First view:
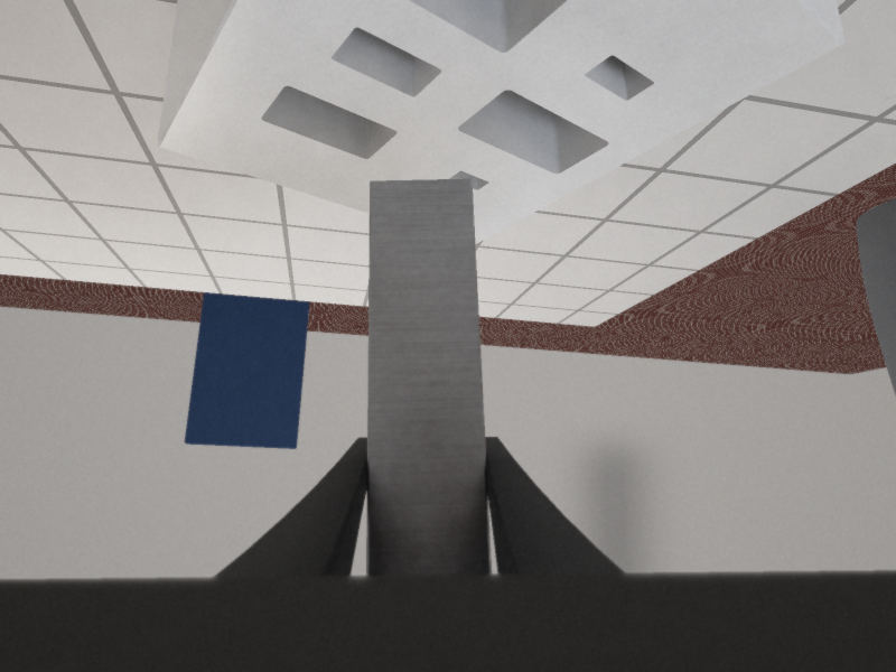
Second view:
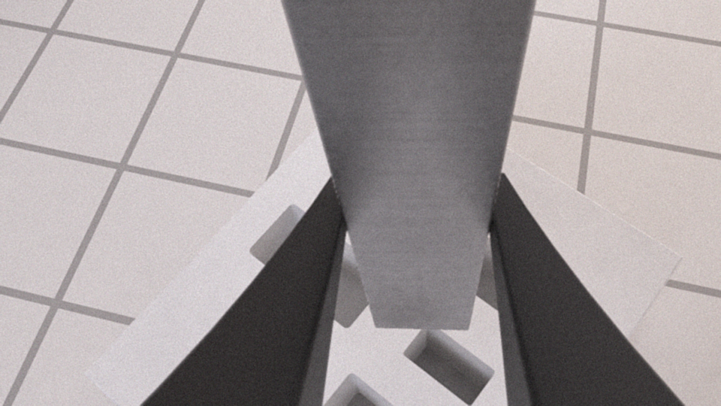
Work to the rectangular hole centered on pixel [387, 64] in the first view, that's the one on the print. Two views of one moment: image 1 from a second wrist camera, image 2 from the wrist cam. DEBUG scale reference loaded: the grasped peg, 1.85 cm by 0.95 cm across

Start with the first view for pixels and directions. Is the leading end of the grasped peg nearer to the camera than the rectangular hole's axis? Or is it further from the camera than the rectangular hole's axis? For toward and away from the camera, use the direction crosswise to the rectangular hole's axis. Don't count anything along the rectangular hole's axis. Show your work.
The first view: tip at (421, 193), rectangular hole at (387, 64)
The second view: tip at (421, 305), rectangular hole at (448, 362)
Let g be the gap along the axis, d the offset away from the first view's camera, and s the offset to the right in the first view
s ≈ 6.7 mm
In the first view it looks 21.7 mm out along the axis: 0.77 g + 0.64 d - 0.02 s = 21.7
In the second view it looks 9.6 mm out along the axis: 0.23 g + 0.96 d - 0.13 s = 9.6
Solving: g = 24.1 mm, d = 5.1 mm
Answer: Further

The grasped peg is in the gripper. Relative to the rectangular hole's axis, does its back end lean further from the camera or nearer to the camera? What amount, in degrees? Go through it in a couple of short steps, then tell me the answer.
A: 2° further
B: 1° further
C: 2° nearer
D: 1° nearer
If it were straight, the grasped peg would be seen about 61° from end-on
It's seen about 59° from end-on
Its back end leans 61 - 59 = 2° nearer to the camera, so its tip points further from the camera
Answer: C

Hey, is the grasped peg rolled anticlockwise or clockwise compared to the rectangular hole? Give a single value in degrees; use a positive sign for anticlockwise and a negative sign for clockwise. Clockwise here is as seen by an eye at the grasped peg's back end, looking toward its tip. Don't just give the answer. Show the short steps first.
Across its tip, its midline runs from (372, 195) to (471, 192)
Matched to the rectangular hole, that would run from (378, 178) to (460, 207)
So it's rolled about 36° anticlockwise
Answer: 36
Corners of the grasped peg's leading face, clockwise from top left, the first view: (369, 180), (472, 178), (470, 205), (374, 208)
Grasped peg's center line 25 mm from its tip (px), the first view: (424, 320)
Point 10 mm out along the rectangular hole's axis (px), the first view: (386, 109)
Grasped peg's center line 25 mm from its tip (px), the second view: (420, 264)
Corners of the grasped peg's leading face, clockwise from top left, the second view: (376, 281), (468, 283), (469, 330), (374, 328)
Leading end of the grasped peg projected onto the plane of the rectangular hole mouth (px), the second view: (420, 337)
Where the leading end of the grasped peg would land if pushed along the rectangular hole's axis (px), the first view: (422, 84)
